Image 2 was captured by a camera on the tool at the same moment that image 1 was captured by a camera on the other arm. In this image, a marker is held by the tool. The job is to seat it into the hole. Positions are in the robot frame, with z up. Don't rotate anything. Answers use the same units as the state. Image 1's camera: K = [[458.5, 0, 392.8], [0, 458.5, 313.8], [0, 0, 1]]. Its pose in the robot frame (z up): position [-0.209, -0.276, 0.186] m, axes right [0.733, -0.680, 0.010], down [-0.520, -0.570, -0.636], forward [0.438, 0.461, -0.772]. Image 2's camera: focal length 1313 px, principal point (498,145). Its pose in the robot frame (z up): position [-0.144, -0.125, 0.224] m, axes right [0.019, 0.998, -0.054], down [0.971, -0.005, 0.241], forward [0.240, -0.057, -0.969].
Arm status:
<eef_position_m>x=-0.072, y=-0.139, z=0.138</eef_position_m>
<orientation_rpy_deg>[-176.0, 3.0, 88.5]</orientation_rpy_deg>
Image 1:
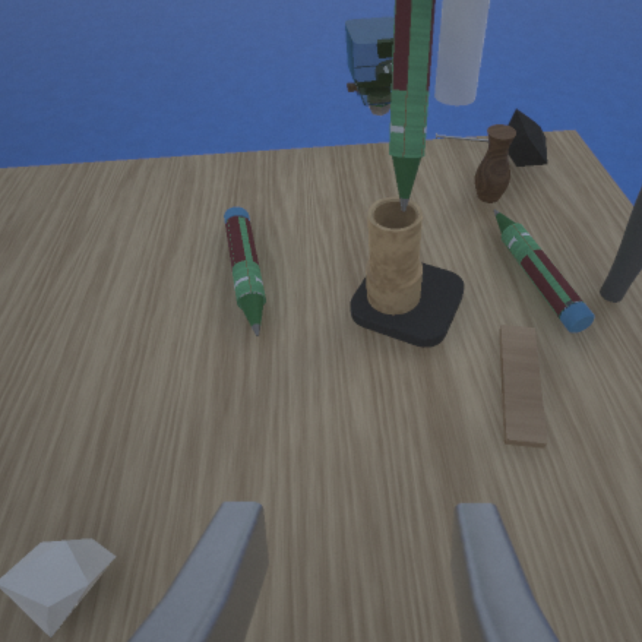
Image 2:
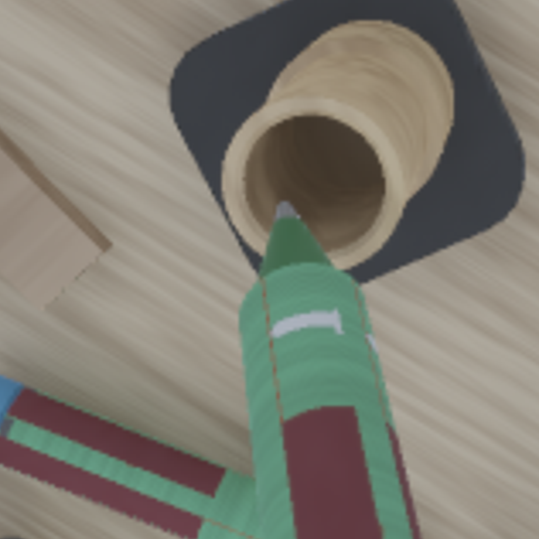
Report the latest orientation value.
[-176.0, 3.0, 88.5]

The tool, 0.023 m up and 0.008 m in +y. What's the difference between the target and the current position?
x=0.000, y=0.008, z=0.023

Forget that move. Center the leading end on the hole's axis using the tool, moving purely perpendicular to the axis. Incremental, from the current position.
x=-0.002, y=0.003, z=0.000
